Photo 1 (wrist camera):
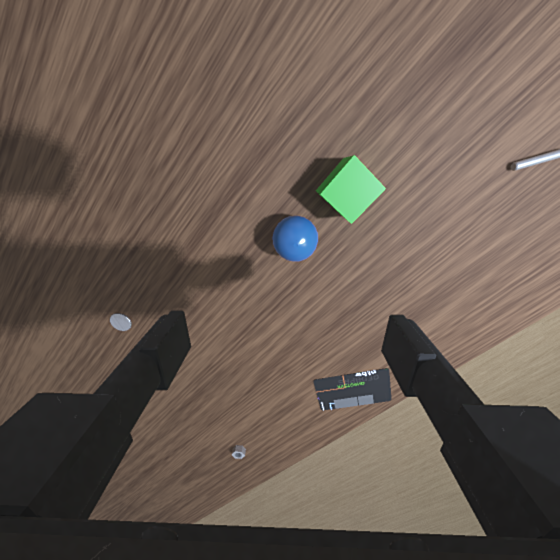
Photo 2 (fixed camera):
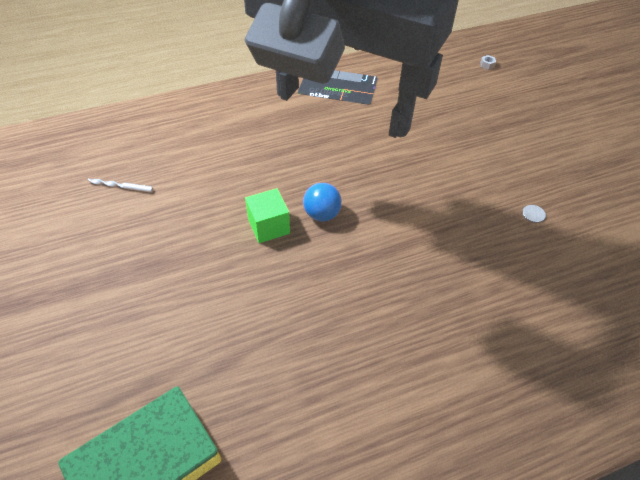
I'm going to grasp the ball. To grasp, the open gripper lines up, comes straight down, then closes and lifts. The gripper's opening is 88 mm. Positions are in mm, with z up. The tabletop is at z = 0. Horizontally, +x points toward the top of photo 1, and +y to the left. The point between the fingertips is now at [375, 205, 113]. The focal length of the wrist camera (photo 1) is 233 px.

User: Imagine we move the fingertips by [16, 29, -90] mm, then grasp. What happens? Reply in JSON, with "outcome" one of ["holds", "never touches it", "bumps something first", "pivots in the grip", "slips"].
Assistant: {"outcome": "bumps something first"}

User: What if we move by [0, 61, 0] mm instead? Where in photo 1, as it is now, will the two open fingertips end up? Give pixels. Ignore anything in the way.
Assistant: [58, 327] and [248, 330]

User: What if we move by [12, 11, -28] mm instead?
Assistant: [185, 279] and [348, 281]
